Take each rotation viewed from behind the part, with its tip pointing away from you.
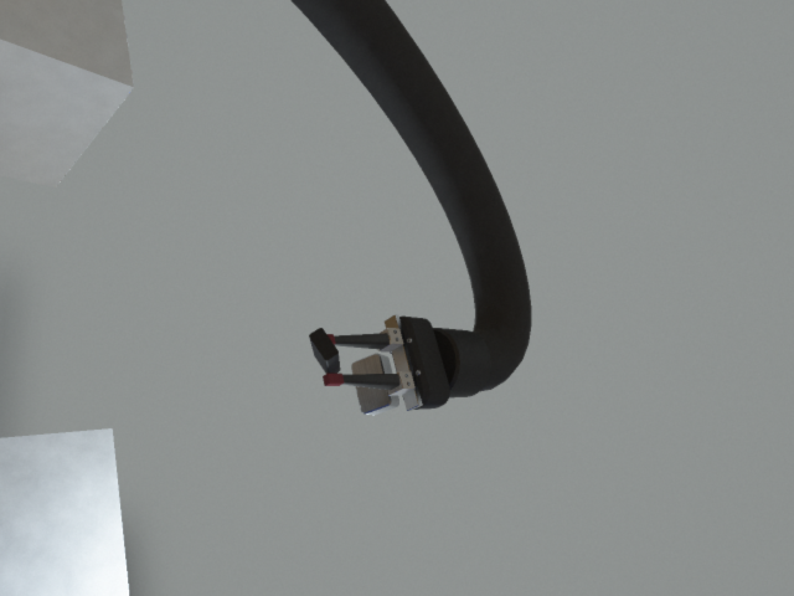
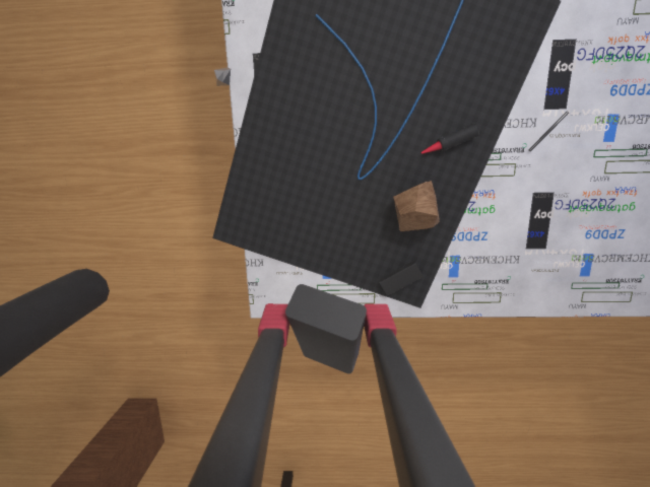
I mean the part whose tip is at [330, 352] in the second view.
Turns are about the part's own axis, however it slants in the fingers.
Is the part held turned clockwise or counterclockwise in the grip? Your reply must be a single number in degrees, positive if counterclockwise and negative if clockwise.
-22
